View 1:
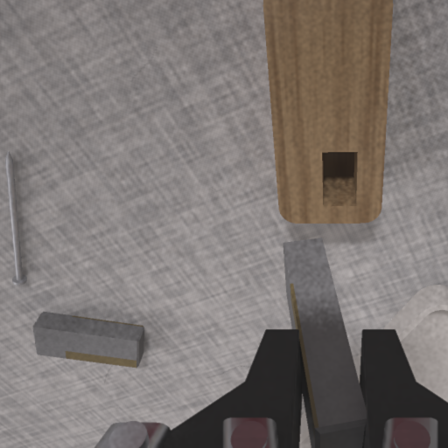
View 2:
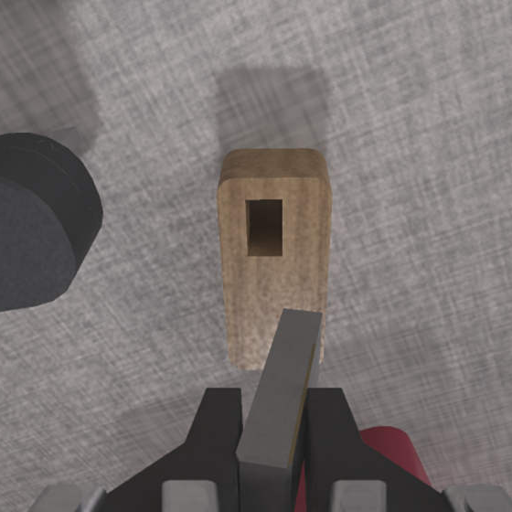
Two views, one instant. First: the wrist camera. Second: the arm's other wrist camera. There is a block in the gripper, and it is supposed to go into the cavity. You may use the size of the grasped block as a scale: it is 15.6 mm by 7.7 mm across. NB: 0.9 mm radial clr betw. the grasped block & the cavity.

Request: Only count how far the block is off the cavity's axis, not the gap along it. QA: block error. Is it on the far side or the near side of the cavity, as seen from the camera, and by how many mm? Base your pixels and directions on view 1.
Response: Near side, 3.0 mm
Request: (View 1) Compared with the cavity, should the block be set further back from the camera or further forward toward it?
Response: Further back
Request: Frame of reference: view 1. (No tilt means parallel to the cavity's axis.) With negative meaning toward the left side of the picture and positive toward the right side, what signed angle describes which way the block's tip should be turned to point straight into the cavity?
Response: +11°
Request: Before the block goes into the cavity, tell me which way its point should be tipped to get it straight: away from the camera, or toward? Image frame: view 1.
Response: Away
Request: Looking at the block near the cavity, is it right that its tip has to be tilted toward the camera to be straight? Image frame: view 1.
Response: No
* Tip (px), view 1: [303, 264]
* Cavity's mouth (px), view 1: [339, 180]
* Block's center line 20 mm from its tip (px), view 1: [320, 347]
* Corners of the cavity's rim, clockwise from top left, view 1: [322, 152], [357, 151], [356, 206], [323, 206]
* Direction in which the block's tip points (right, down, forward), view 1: [-0.19, -0.63, 0.75]
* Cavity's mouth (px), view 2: [264, 229]
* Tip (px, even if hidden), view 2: [302, 341]
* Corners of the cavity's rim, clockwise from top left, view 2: [245, 199], [282, 199], [282, 256], [247, 256]
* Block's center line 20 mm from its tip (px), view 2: [285, 410]
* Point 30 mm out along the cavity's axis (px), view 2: [262, 301]
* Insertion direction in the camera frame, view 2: [0.00, -0.54, 0.84]
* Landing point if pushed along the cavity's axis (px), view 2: [295, 239]
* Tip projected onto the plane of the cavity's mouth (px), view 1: [309, 170]
